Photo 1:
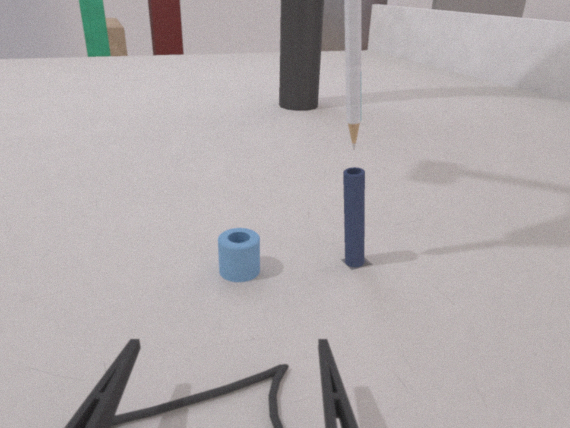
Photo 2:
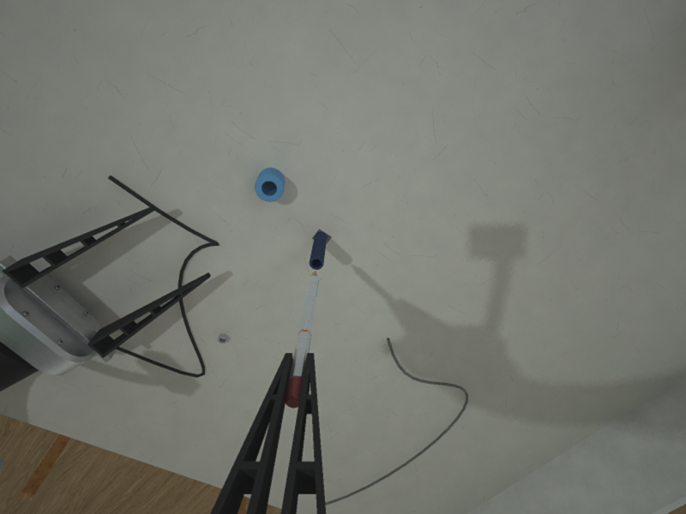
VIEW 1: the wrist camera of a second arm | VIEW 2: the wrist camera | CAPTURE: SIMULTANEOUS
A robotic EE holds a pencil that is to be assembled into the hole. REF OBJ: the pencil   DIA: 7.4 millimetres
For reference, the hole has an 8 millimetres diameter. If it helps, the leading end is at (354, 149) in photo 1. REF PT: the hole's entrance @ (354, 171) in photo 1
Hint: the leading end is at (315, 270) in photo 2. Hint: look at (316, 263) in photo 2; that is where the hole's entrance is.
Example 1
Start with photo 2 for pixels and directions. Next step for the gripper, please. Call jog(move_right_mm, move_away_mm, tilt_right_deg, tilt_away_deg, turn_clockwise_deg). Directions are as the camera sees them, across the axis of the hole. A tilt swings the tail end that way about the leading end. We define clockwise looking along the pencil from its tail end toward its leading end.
jog(0.0, -0.1, 0, 0, 0)
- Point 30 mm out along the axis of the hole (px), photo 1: (353, 117)
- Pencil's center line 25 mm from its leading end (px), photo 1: (353, 102)
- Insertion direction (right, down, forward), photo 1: [0.08, 0.86, 0.50]
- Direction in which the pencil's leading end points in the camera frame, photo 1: [0.08, 0.86, 0.50]
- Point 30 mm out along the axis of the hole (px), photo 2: (313, 280)
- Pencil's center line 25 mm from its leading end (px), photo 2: (312, 285)
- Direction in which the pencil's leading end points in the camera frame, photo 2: [0.00, -0.40, 0.92]
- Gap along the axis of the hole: 12.5 mm
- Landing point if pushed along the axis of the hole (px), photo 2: (316, 263)
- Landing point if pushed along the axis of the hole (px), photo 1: (354, 171)
